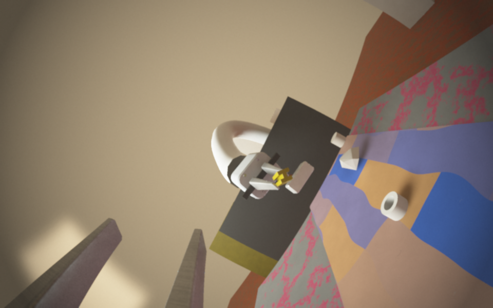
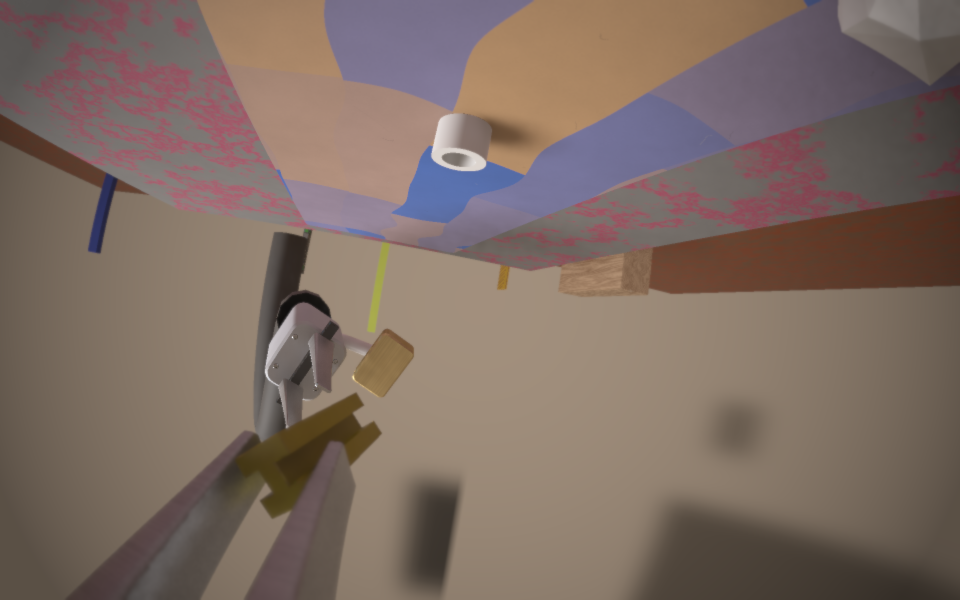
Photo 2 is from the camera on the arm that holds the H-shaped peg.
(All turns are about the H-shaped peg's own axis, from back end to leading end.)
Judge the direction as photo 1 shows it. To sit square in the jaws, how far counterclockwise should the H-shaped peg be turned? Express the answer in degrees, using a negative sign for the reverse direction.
31
